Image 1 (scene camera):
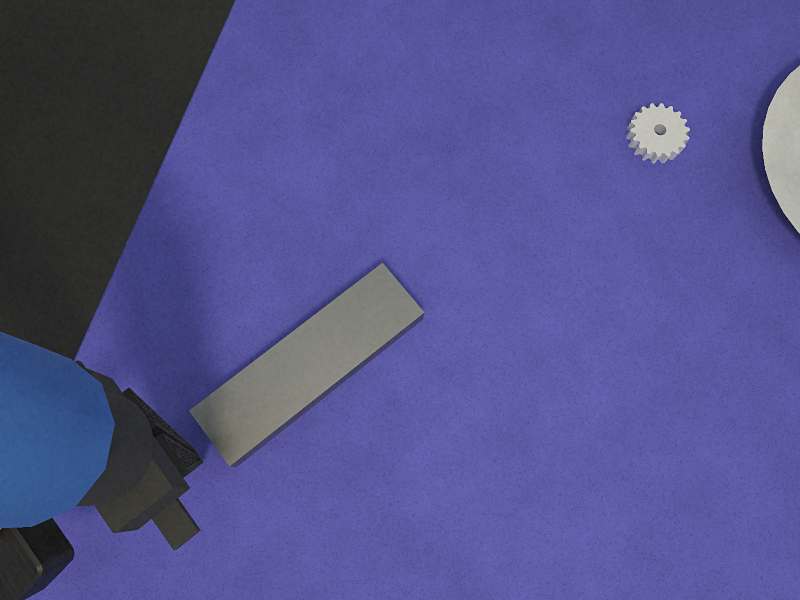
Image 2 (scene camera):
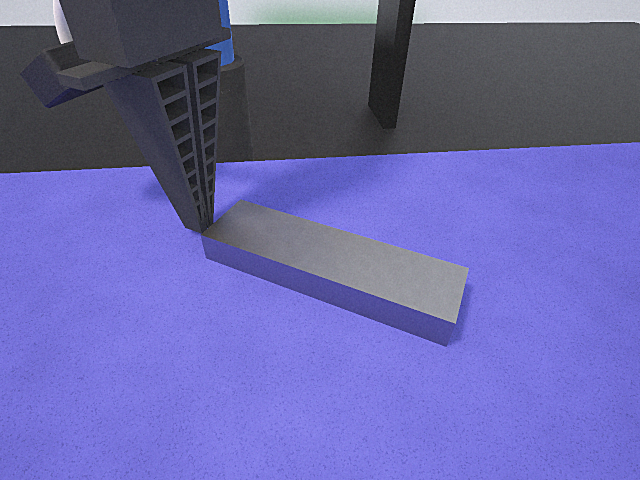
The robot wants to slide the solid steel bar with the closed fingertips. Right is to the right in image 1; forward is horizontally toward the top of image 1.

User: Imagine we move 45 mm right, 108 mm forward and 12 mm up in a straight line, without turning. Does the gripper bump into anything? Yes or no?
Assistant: Yes
